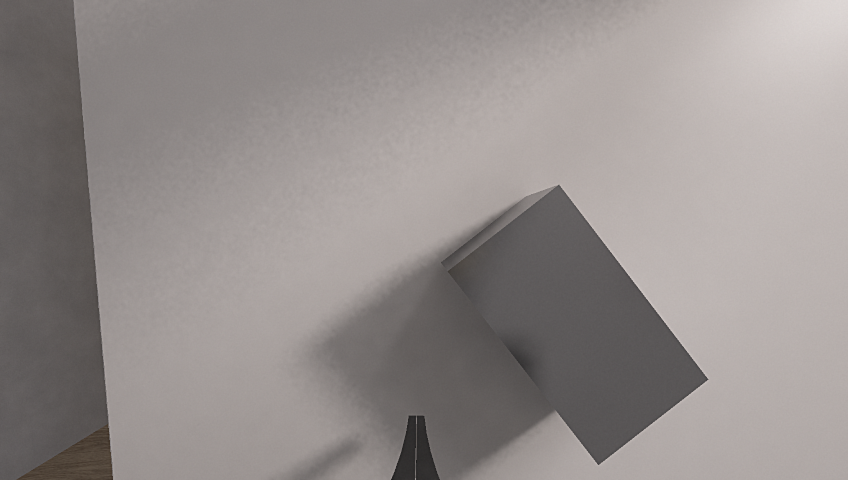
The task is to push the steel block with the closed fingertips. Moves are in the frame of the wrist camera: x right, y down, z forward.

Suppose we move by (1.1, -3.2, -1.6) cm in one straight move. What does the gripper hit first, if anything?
Nothing

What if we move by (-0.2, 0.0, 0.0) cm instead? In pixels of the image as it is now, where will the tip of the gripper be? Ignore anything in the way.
(409, 421)

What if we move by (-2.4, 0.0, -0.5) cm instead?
(340, 429)
